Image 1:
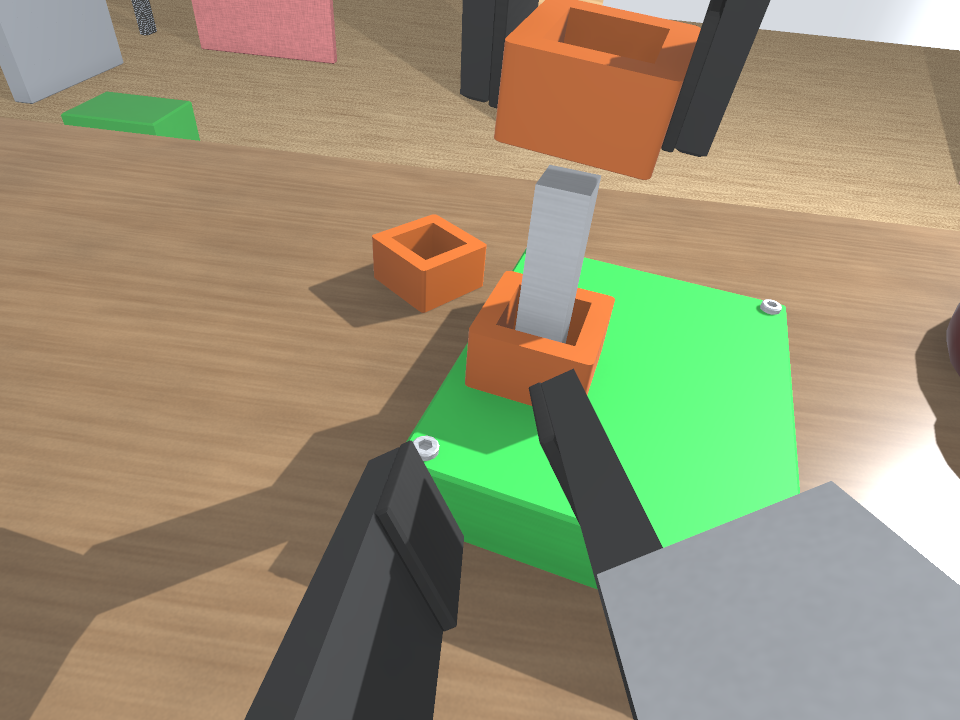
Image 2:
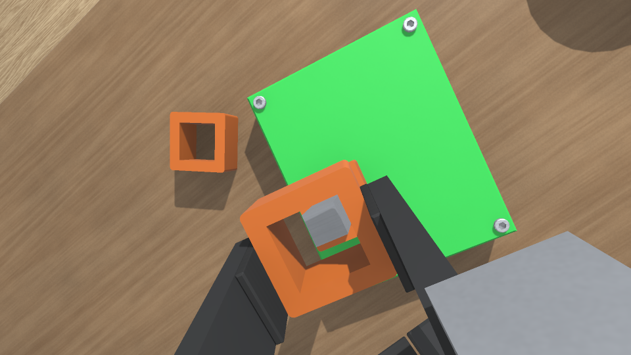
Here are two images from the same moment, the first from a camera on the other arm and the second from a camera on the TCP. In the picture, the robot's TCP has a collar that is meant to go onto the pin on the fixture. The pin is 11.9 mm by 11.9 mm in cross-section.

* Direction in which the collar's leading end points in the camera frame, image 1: [-0.09, 0.68, 0.73]
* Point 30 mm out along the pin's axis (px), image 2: (308, 250)
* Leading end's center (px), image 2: (321, 225)
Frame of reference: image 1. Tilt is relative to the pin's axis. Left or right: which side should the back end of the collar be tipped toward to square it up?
Left
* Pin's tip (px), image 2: (324, 224)
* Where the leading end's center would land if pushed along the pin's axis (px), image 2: (326, 218)
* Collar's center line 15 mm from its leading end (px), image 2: (318, 241)
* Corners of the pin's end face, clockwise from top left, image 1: (549, 164), (601, 175), (590, 196), (535, 184)
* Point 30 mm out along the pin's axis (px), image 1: (596, 23)
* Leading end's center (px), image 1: (587, 127)
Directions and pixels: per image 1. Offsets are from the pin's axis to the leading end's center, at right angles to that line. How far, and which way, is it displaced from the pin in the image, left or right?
2 mm right
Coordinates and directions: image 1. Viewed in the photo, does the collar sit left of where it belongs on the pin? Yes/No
No
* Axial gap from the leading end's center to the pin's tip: 11 mm
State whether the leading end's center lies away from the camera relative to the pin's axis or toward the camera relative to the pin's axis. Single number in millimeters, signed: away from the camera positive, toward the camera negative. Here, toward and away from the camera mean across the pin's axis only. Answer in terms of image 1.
+1
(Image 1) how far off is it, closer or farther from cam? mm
farther, 1 mm
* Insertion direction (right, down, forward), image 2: [0.16, -0.08, 0.98]
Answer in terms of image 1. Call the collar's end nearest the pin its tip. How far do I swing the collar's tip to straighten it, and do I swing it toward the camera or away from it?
6°, toward the camera
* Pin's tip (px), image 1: (569, 179)
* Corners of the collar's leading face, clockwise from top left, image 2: (254, 200), (346, 158), (389, 249), (298, 287)
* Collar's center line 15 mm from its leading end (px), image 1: (605, 50)
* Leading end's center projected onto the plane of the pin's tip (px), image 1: (577, 178)
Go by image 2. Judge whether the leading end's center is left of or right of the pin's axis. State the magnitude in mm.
Right, 1 mm
